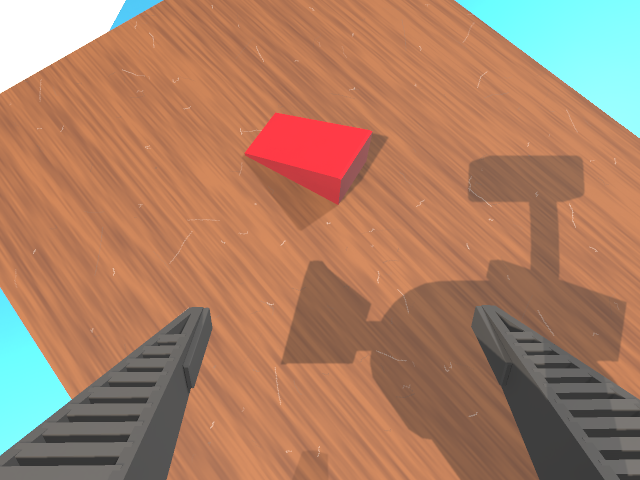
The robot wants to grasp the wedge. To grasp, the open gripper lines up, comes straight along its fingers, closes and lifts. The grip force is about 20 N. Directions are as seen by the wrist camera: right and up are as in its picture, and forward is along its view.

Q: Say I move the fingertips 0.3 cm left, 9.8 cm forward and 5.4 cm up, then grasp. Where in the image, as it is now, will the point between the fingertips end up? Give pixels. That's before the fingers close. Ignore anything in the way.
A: (328, 197)

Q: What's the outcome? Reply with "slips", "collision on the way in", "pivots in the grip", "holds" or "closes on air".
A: slips

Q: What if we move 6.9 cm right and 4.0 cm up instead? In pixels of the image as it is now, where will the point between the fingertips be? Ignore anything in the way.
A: (530, 207)

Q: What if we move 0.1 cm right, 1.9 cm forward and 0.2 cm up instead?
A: (341, 302)

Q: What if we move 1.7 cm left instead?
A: (297, 316)

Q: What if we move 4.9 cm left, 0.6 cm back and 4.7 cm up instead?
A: (205, 187)
